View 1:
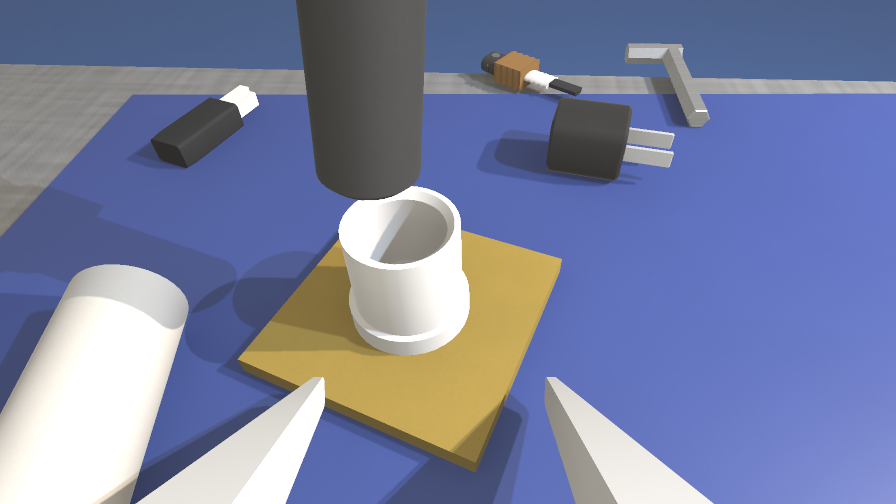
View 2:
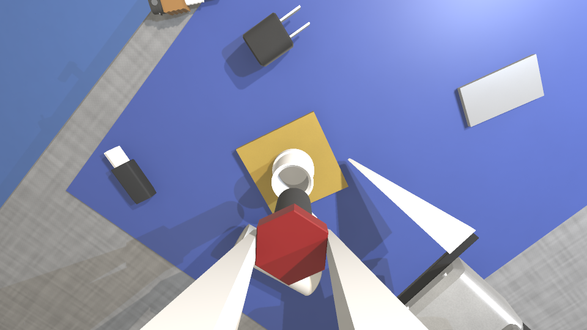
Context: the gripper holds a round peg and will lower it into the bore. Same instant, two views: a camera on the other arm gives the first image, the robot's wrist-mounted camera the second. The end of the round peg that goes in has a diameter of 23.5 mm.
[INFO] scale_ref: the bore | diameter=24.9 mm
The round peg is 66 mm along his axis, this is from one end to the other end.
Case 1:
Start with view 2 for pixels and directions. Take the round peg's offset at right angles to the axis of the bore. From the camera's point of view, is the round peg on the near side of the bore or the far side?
The far side.

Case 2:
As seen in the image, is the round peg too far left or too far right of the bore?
Too far right

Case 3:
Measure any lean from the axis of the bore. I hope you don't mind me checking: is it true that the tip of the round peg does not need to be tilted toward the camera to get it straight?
No
